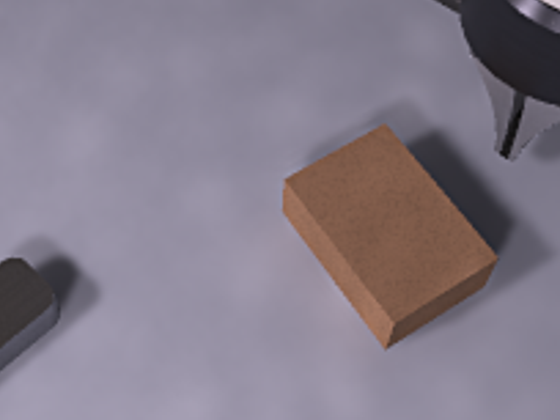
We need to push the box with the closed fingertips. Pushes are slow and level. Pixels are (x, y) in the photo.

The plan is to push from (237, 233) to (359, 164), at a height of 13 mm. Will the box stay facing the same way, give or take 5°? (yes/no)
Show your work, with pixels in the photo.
In the photo, it goes mostly right.
The center of mass is at (385, 233).
The push's line passes above the center of mass.
Pushing right, above the center of mass, turns it clockwise.
Answer: no
